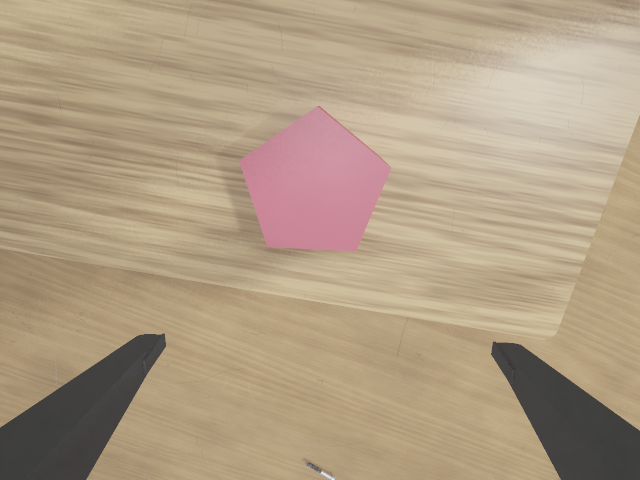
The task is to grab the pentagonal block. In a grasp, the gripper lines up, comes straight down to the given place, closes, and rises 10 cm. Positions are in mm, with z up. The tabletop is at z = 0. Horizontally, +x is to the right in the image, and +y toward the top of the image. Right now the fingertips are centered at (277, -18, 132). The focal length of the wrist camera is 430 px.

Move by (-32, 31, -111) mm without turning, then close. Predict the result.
A finger hits the pentagonal block on the way in.

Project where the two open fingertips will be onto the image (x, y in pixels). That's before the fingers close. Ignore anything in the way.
(177, 175) and (360, 178)

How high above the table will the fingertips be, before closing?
21 mm
